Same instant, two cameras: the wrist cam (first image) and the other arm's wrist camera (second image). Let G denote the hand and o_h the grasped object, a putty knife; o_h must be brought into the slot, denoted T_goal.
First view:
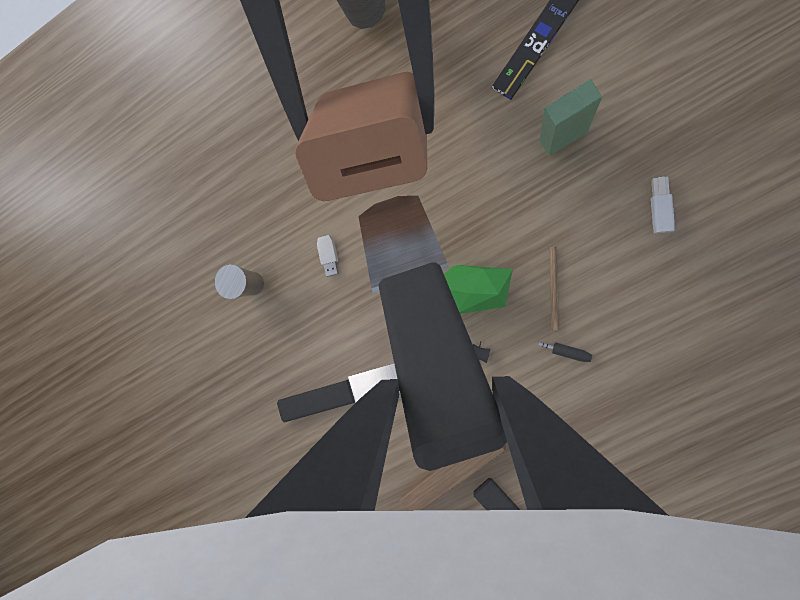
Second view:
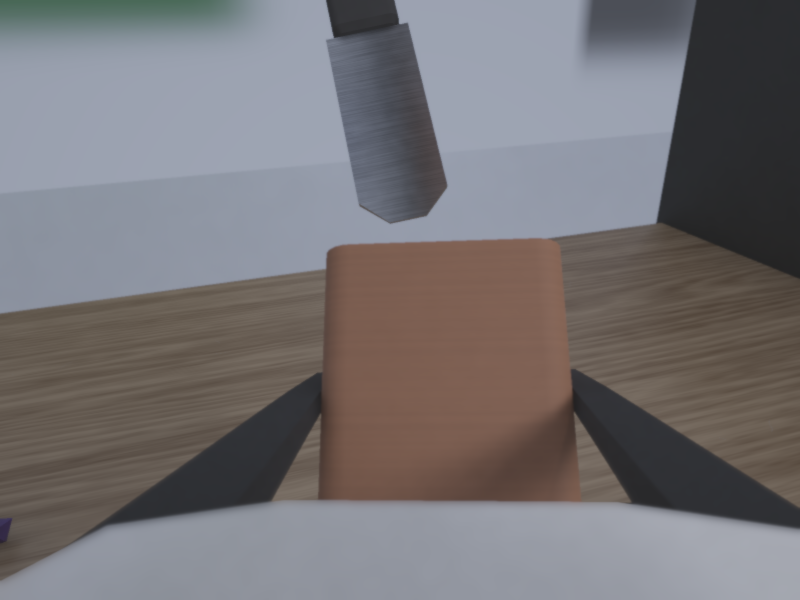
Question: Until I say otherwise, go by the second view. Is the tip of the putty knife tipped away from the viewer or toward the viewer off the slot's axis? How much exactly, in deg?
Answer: 1.8 degrees away
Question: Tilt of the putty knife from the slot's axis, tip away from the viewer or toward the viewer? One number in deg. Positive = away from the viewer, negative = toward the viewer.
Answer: 1.8
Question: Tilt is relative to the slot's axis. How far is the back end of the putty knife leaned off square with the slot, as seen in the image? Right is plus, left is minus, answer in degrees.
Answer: -11.3°
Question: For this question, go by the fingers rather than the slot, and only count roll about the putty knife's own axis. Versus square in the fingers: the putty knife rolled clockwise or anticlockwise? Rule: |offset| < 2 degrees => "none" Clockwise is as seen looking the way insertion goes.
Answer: anticlockwise
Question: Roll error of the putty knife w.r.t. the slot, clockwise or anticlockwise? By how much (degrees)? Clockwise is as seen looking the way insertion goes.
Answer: 1.8 degrees anticlockwise
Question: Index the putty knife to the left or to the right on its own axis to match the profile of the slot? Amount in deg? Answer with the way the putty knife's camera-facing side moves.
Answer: 1.8 degrees left
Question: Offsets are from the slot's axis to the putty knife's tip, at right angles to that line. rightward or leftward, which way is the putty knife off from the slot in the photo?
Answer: leftward
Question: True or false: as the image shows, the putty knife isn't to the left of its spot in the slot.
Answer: False
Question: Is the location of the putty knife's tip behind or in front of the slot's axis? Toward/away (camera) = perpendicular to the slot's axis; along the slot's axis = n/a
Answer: behind
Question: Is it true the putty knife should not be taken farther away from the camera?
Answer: Yes
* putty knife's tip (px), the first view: [386, 201]
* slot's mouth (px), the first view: [370, 166]
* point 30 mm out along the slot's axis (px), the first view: [365, 196]
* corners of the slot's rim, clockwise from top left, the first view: [339, 169], [399, 155], [402, 163], [342, 176]
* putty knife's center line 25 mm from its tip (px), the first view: [394, 225]
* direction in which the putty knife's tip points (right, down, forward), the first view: [-0.14, -0.55, 0.82]
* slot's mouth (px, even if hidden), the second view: [428, 266]
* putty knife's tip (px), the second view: [408, 219]
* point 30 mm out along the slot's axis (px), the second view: [426, 168]
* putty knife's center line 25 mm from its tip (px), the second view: [392, 146]
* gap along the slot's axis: 19 mm
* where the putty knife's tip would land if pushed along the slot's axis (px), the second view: [408, 277]
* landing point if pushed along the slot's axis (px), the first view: [388, 182]
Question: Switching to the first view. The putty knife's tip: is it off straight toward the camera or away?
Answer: Away, by 6.8°.
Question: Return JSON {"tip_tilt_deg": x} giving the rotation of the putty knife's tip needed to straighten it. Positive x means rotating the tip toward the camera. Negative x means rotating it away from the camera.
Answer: {"tip_tilt_deg": 6.8}
